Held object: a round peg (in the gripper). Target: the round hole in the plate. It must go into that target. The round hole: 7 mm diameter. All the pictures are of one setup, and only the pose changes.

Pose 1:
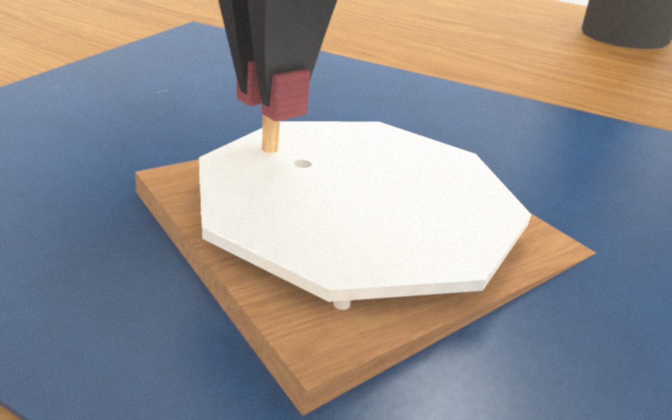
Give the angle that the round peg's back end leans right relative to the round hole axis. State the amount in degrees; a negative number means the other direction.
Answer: 1
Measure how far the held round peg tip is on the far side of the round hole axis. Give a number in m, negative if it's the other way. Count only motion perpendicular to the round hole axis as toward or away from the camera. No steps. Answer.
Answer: 0.010
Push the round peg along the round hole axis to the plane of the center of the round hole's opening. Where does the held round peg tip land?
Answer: (270,149)
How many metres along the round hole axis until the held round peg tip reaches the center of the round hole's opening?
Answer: 0.000 m

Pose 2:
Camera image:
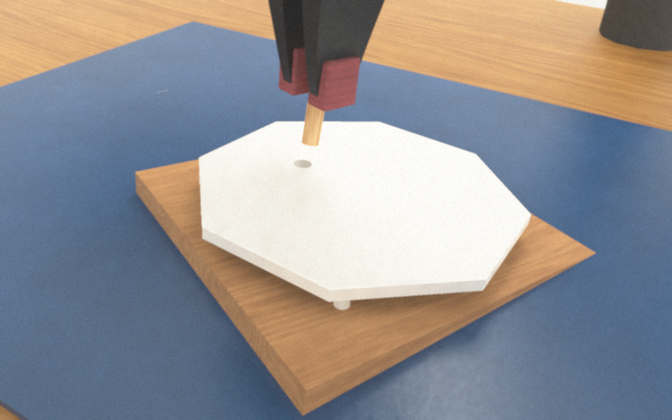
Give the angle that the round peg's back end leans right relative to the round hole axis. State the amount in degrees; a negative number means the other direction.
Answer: 4
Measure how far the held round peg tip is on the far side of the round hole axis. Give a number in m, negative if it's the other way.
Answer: 0.000
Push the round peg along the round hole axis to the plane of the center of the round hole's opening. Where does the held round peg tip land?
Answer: (308,164)
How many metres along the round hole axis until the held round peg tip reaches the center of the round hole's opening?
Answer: 0.009 m

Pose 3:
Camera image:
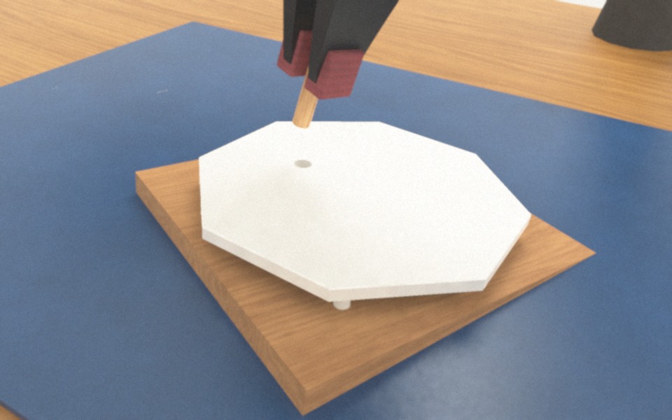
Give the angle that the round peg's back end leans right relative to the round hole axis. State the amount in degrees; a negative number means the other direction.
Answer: 11
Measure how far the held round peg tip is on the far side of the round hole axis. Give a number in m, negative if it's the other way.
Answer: 0.004
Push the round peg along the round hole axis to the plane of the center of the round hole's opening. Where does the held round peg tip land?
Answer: (298,159)
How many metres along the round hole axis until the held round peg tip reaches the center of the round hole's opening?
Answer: 0.014 m

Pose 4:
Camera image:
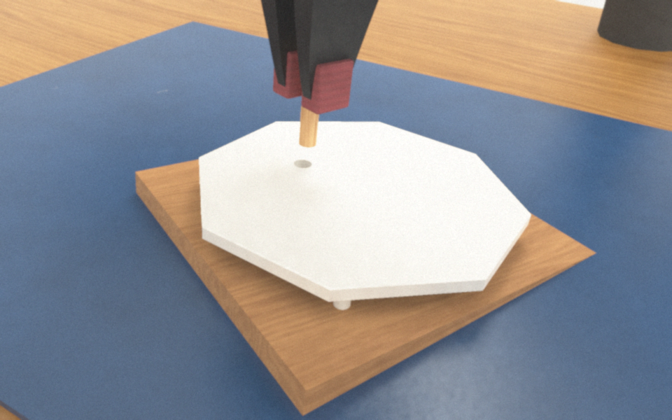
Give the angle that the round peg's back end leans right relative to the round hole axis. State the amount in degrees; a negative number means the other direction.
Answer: 0
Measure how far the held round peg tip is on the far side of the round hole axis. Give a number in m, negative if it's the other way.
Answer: 0.001
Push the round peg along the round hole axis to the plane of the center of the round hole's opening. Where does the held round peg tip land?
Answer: (306,162)
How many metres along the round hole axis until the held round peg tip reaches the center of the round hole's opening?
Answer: 0.008 m

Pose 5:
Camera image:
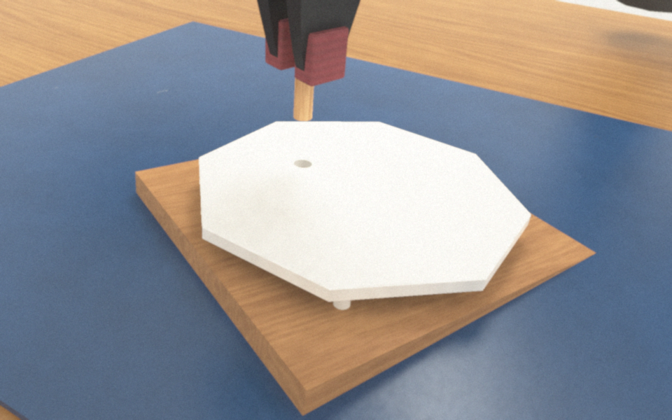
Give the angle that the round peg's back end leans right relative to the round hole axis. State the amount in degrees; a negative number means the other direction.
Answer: -1
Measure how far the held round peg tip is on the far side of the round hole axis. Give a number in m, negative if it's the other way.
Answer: -0.002
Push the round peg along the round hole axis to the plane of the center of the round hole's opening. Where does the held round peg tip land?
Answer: (299,165)
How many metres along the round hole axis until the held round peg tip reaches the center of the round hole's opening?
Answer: 0.020 m

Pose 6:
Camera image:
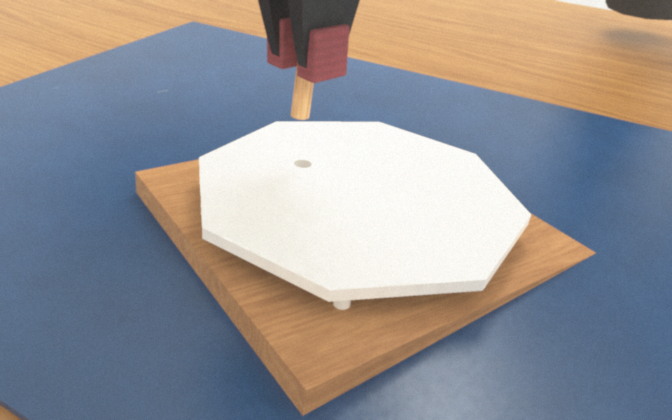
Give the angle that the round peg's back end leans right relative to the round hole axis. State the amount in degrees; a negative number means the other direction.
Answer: 3
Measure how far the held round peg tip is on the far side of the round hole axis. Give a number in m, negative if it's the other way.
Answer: 0.000
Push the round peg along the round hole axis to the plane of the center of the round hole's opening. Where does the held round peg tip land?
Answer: (296,163)
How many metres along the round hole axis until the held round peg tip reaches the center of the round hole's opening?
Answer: 0.019 m

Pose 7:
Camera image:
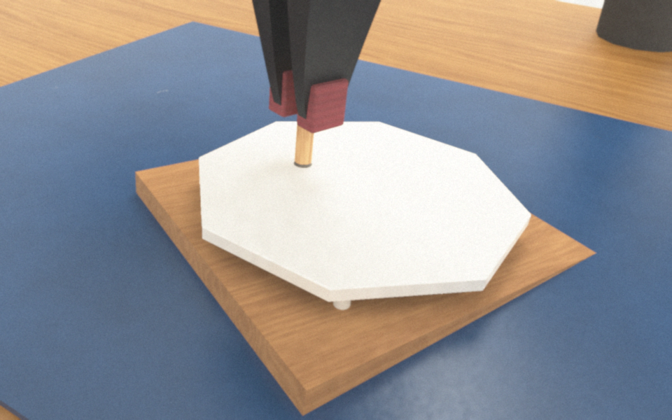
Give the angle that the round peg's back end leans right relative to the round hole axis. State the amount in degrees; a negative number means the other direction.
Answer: 0
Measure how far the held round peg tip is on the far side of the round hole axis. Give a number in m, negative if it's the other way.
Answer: 0.000
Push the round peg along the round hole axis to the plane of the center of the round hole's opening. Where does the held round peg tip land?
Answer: (302,163)
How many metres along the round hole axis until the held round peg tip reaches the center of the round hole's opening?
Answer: 0.001 m

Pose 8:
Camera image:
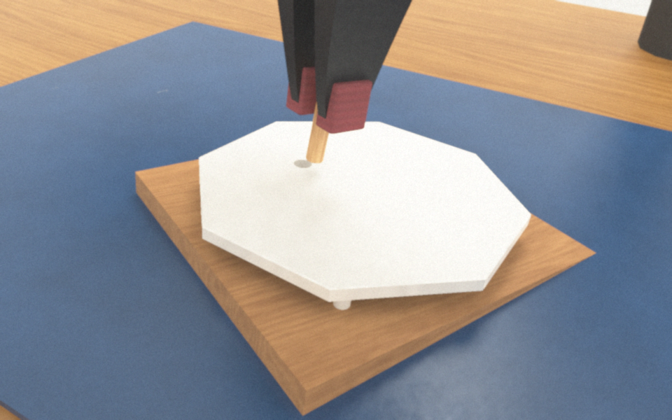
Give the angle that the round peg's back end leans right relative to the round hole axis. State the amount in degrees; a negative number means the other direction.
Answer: 6
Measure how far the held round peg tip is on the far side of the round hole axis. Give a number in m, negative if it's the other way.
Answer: -0.004
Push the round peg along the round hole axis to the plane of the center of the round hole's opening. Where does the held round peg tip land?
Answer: (313,170)
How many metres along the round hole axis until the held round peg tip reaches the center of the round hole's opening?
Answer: 0.005 m
